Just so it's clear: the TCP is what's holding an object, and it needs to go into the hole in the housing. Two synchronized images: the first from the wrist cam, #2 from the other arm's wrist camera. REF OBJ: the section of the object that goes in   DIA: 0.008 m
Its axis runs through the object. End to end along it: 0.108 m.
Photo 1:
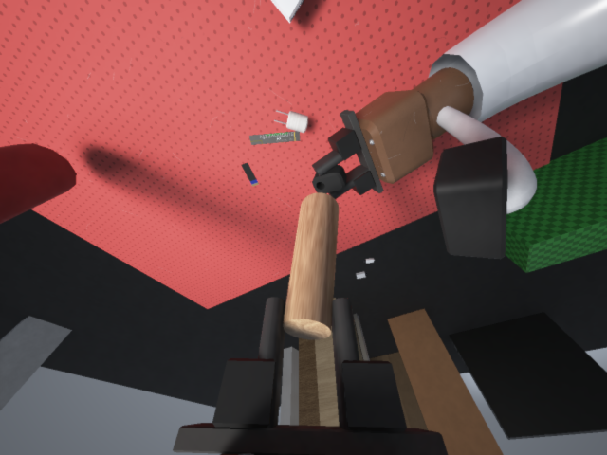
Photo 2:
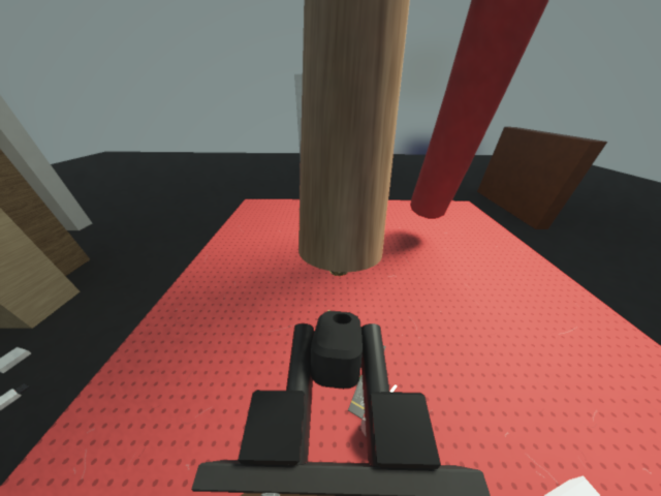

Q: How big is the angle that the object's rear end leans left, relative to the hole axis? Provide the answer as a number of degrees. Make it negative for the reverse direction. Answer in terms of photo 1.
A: -7.7
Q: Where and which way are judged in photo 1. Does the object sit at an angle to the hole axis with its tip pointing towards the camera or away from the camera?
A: away
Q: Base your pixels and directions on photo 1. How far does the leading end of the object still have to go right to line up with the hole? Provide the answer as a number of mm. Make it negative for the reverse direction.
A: -6
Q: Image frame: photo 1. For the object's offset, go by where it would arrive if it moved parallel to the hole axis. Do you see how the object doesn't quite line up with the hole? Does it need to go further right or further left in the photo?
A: It needs to go further left.
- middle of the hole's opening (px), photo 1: (320, 185)
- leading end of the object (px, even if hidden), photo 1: (320, 202)
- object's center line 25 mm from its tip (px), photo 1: (318, 220)
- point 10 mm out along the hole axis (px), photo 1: (317, 191)
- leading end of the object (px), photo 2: (338, 271)
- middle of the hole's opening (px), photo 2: (342, 318)
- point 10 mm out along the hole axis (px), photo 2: (343, 299)
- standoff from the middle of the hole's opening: 25 mm
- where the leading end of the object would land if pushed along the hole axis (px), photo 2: (336, 324)
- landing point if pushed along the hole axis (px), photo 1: (326, 186)
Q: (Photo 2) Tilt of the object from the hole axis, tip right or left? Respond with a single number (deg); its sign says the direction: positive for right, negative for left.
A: -1.0
